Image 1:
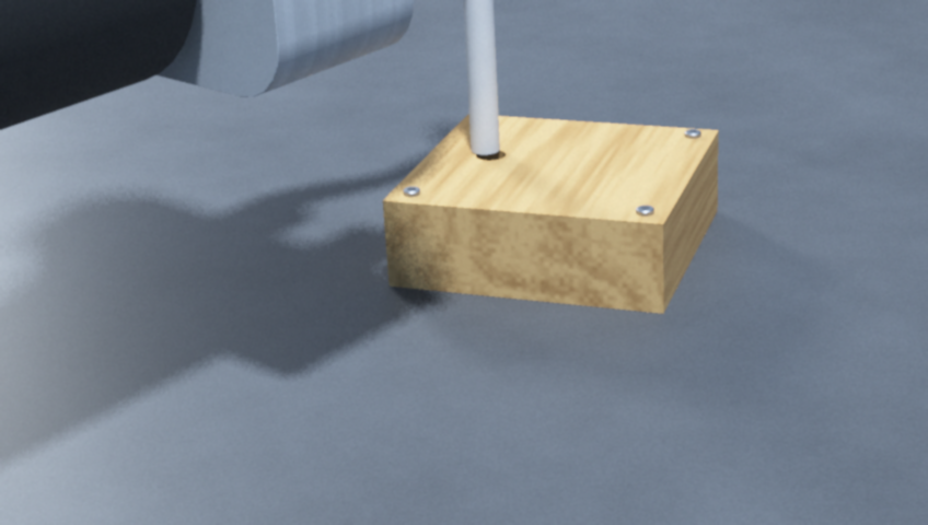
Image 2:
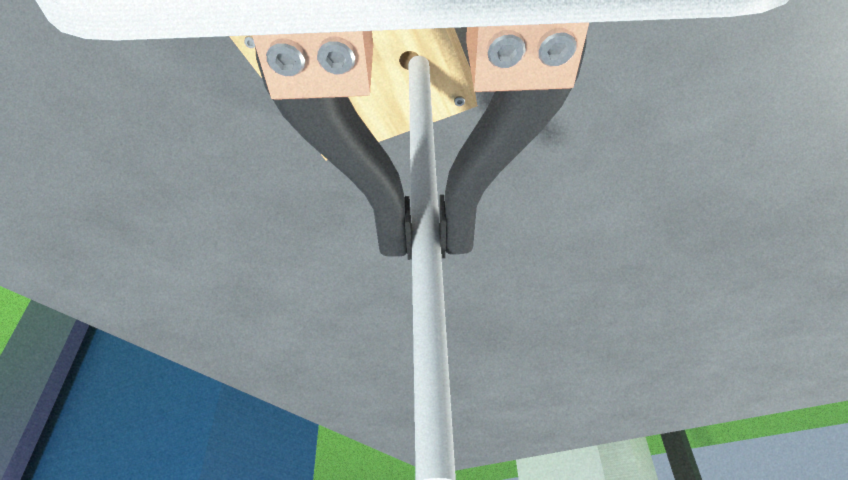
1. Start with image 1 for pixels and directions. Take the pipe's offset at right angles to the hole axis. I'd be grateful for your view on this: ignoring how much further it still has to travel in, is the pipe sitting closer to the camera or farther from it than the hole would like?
farther
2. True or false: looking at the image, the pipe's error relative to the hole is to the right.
False
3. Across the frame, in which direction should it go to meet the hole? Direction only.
right
